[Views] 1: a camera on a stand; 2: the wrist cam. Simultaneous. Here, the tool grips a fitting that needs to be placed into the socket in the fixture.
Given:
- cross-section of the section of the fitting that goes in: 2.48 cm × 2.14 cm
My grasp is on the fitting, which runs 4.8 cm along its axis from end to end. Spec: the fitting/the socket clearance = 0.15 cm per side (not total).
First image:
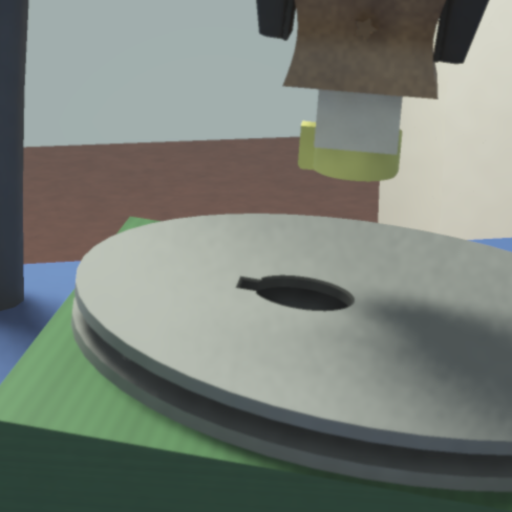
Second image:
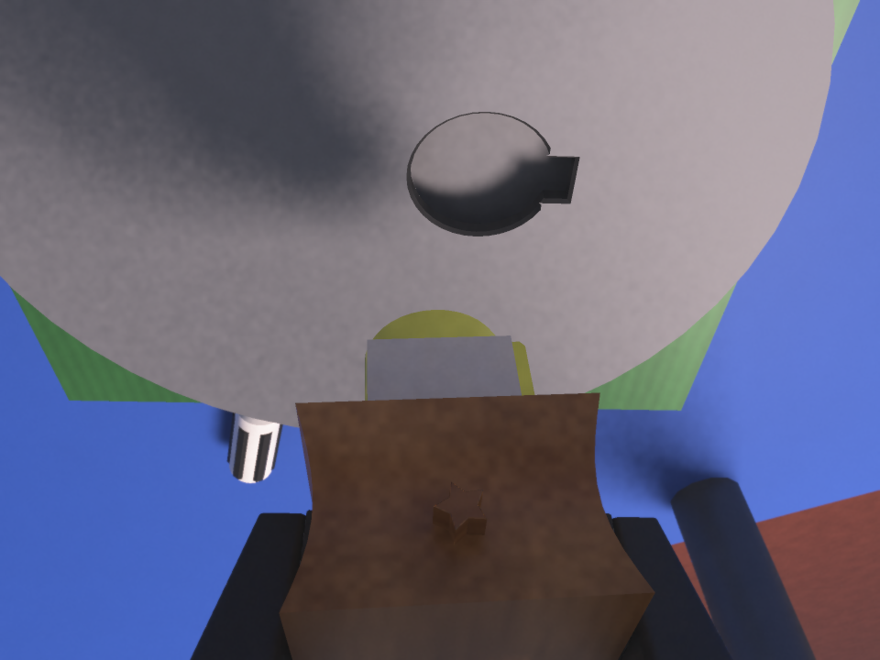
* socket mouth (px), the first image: (302, 292)
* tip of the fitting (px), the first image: (355, 171)
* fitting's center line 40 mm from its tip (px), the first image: (369, 10)
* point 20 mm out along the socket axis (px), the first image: (314, 215)
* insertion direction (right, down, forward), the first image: [-0.12, 0.96, 0.27]
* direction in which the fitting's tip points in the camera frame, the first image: [-0.06, 0.96, 0.26]
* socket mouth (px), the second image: (481, 178)
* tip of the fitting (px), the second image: (433, 355)
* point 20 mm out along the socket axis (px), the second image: (486, 255)
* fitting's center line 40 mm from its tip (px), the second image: (454, 604)
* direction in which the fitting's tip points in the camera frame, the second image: [-0.07, -0.72, 0.69]
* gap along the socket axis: 29 mm
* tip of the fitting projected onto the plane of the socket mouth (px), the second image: (433, 235)
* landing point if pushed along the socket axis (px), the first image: (337, 282)

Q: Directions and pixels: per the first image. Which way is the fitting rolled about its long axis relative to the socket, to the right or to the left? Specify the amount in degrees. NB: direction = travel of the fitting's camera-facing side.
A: 0.0 deg

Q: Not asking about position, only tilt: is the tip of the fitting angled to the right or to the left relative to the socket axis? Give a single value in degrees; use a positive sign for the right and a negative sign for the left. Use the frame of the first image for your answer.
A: 3.7

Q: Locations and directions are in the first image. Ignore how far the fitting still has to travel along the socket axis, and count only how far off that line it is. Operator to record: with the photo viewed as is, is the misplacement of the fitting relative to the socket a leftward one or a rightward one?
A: Rightward

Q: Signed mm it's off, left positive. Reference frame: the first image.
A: -8 mm

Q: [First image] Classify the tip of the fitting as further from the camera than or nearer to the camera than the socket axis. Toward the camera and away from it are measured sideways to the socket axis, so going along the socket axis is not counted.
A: further

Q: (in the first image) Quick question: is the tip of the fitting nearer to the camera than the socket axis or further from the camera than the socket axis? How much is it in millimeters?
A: further, 13 mm
